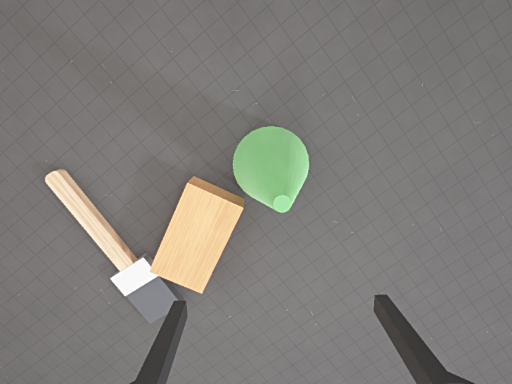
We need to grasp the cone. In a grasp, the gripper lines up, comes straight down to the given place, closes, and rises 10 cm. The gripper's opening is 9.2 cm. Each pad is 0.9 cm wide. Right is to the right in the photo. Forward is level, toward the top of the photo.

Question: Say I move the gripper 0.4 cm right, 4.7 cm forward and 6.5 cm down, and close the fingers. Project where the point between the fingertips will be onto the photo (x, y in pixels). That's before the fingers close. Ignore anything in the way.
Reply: [280, 182]

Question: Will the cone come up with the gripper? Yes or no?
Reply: No
